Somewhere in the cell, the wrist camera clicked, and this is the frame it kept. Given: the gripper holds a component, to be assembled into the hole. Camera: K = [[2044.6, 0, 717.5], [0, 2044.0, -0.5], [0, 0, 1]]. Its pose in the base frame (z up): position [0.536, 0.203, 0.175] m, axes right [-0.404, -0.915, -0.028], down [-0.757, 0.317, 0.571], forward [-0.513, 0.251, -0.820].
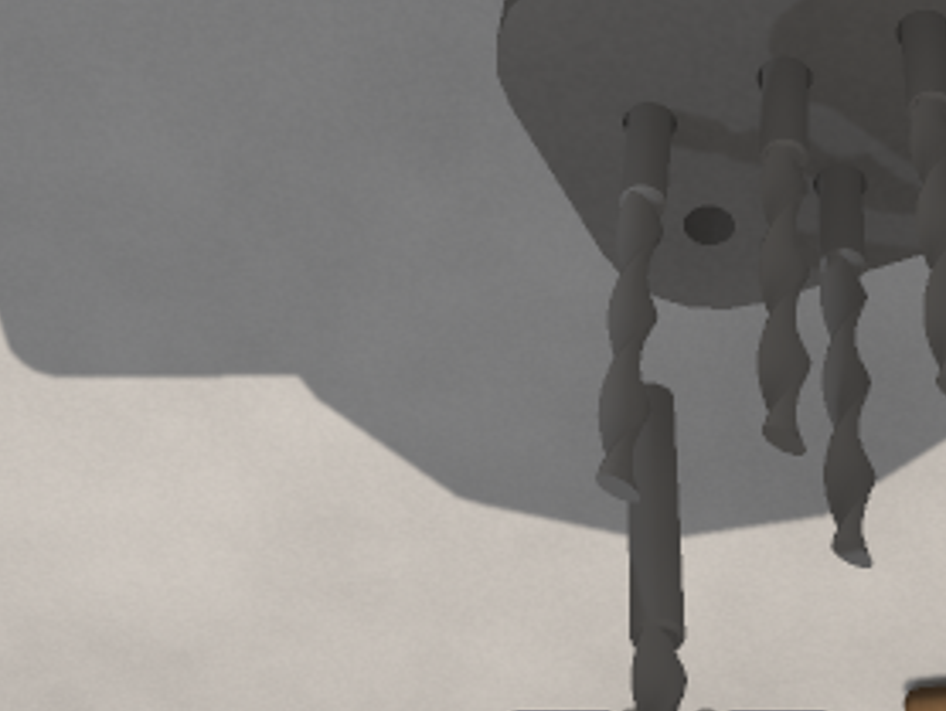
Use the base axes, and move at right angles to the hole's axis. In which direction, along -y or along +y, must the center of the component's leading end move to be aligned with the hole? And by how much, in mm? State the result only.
3 mm -y
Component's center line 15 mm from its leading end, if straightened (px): (638, 552)
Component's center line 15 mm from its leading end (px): (654, 545)

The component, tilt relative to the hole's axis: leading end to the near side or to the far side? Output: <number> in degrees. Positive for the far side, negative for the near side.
3

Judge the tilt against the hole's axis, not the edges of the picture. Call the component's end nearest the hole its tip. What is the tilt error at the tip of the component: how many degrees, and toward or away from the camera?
3° away from the camera
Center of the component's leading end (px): (649, 397)

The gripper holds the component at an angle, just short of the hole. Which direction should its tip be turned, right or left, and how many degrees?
Right, 4 degrees

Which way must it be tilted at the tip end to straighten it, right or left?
right
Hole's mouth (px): (709, 225)
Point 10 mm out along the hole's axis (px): (705, 306)

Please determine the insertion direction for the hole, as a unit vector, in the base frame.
[0.00, 0.00, -1.00]

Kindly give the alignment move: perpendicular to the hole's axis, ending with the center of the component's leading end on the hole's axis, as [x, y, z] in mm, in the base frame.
[-2.3, -3.3, 0.0]
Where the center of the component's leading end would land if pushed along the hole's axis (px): (663, 218)
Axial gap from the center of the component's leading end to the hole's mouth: 21 mm

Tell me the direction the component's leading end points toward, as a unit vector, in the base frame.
[-0.01, 0.09, -1.00]
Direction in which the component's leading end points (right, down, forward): [-0.05, -0.53, 0.84]
